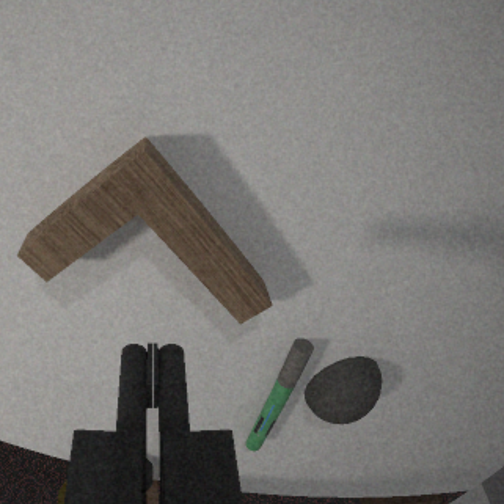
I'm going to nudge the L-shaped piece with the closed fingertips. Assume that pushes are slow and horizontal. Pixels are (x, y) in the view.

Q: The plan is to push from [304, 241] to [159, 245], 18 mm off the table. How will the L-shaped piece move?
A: It slides, and turns clockwise by about 15° (seen from above).
